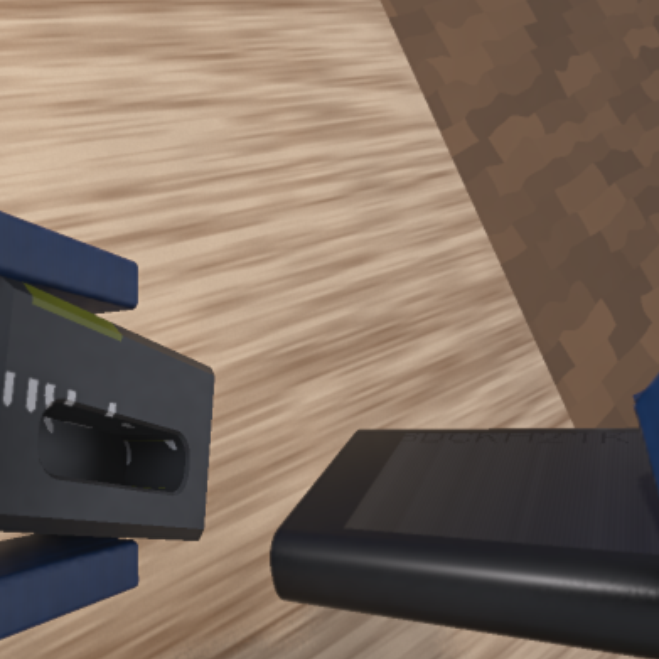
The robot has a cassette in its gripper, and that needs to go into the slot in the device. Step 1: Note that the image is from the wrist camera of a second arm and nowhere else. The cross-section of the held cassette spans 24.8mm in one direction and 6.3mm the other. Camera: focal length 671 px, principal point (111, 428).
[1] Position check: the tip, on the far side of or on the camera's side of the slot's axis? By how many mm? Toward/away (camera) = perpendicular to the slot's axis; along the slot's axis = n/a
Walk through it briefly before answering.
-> Tip at (325, 504), slot at (124, 452)
Gap along the axis ≈ 20.4 mm
Pushed straight in, it lands at (142, 493)
Its miss has a component of 18.8 px away from the camera
Scale that way ≈ 5.51 px/mm
Offset = 18.8 / 5.51 = 3.4 mm
So: 3.4 mm to the far side

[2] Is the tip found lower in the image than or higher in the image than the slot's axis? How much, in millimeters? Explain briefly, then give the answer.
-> Tip at (325, 504), slot at (124, 452)
Gap along the axis ≈ 20.4 mm
Pushed straight in, it lands at (142, 493)
Its miss has a component of 40.2 px down in the image
Scale that way ≈ 9.34 px/mm
Offset = 40.2 / 9.34 = 4.3 mm
So: 4.3 mm lower

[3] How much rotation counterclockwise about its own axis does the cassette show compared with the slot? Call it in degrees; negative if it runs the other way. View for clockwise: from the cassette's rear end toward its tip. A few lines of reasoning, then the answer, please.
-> Across its tip, its midline runs from (320, 473) to (330, 535)
Matched to the slot, that would run from (327, 470) to (323, 539)
So it's rolled about 31° counterclockwise
So: 31
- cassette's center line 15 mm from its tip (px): (518, 516)
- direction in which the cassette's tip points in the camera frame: [-0.79, 0.01, 0.62]
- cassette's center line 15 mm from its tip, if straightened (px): (518, 516)
